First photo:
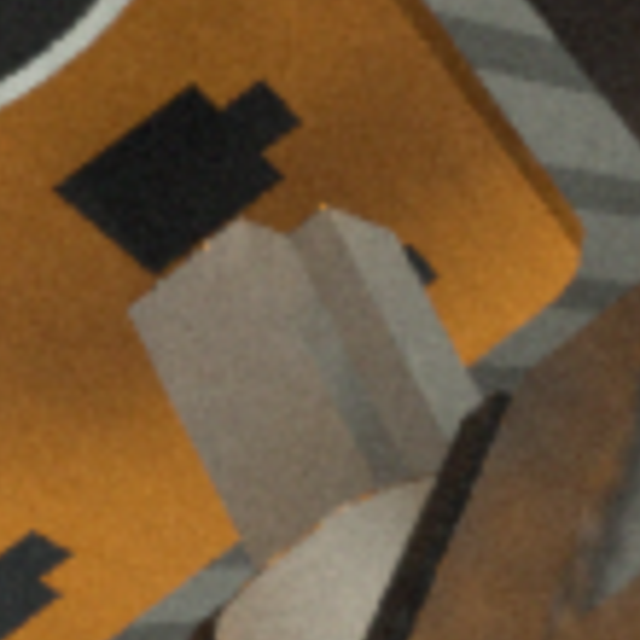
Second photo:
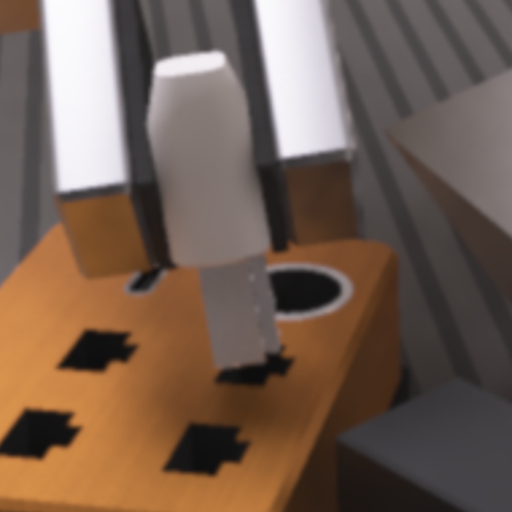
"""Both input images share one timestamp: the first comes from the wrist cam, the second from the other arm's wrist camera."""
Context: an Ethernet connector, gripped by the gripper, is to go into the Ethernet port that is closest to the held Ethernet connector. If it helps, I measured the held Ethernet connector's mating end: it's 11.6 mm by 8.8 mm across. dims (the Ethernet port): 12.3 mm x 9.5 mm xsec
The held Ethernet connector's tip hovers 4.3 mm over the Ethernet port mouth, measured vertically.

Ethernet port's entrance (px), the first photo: (173, 183)
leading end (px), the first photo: (266, 290)
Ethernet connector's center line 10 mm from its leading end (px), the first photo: (361, 476)
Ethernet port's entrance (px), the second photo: (250, 363)
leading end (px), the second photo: (240, 351)
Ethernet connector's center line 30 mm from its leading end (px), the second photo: (202, 138)
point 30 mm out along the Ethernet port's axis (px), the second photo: (238, 164)
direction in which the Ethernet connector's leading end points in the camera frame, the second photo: [0.12, 0.94, 0.32]
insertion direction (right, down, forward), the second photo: [0.00, 0.89, 0.45]
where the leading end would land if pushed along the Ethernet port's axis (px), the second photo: (241, 379)
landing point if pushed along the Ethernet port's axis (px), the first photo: (209, 215)
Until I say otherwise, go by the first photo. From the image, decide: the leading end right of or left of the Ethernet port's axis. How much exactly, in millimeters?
0 mm
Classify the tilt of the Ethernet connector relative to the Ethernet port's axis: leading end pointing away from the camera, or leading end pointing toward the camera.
away
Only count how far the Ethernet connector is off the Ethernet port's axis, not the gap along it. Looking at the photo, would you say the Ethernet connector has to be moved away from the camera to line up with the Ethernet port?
No
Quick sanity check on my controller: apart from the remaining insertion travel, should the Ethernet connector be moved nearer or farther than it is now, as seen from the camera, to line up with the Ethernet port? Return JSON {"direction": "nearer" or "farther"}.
{"direction": "nearer"}
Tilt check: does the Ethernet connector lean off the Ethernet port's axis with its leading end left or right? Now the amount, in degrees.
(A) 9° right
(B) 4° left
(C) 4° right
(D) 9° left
A
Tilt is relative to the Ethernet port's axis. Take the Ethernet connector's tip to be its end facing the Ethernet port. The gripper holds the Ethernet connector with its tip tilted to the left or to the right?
The tip is tilted to the right.
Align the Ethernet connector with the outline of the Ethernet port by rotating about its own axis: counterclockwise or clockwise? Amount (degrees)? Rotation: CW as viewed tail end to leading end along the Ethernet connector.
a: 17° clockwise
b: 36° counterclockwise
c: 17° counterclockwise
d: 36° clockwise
a
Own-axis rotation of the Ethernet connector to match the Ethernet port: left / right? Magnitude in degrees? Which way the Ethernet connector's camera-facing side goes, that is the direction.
right, 17°
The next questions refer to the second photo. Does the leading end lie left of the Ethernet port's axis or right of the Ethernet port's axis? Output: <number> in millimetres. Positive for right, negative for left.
-1
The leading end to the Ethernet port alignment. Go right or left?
right
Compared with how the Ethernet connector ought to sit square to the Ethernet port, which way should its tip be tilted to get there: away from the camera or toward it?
Away from the camera
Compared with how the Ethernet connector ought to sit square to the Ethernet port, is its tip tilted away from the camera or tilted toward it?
Toward it
